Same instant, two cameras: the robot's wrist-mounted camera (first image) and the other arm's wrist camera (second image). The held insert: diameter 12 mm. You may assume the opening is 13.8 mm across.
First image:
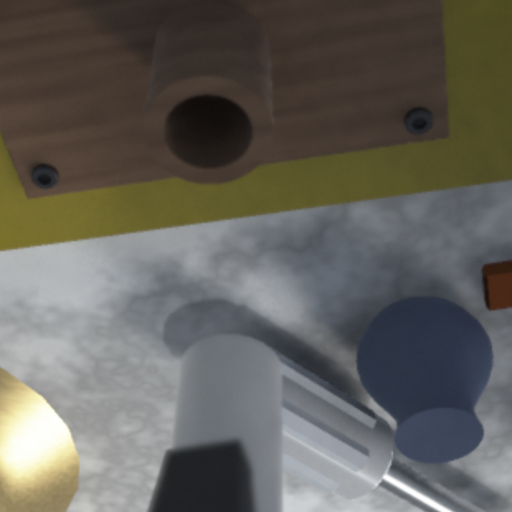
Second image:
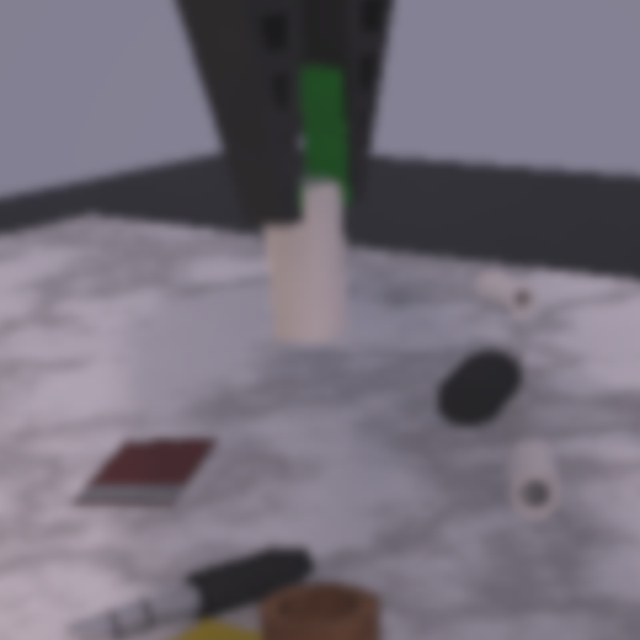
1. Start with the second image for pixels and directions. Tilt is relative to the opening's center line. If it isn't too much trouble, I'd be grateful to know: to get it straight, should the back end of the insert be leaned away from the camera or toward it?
Toward

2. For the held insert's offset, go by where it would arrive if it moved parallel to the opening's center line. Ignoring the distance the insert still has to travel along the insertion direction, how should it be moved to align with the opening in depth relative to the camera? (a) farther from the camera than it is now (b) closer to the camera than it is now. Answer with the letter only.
a

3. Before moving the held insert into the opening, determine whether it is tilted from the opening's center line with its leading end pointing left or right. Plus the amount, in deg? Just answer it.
0°

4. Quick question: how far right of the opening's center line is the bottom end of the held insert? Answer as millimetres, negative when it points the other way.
1

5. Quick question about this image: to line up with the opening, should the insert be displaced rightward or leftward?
It should be displaced leftward.
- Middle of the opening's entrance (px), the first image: [208, 132]
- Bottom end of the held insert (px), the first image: [230, 370]
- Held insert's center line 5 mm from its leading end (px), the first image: [229, 402]
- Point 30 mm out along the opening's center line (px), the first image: [202, 262]
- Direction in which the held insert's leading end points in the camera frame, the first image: [0.03, -0.63, 0.77]
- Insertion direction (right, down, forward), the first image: [0.01, -0.64, 0.77]
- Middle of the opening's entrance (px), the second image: [319, 605]
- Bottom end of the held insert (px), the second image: [310, 333]
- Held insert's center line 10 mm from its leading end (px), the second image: [306, 271]
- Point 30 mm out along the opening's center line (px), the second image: [308, 432]
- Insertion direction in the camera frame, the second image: [0.05, 0.98, 0.21]
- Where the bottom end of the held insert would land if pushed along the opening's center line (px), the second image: [328, 614]
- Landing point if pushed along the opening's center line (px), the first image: [233, 140]
